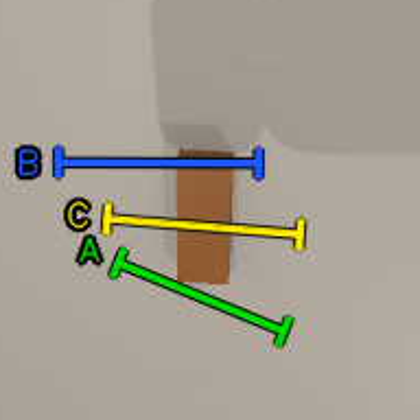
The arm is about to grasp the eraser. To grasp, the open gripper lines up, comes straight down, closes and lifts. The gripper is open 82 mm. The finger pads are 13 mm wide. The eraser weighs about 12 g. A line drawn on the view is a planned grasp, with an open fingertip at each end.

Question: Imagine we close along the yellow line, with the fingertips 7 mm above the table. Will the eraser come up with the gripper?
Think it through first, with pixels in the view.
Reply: Open fingertips: (107, 218) and (300, 234)
Way in: clear.
The fingers overlap it by 5 mm from their tips.
Width at the pads: 22 mm
Once gripped, the pads press on it head-on.
Weight: about 12 g
Center of mass: (204, 219), 3 mm horizontally from the middle of where it's gripped
The pads can hold that.
Answer: Yes.
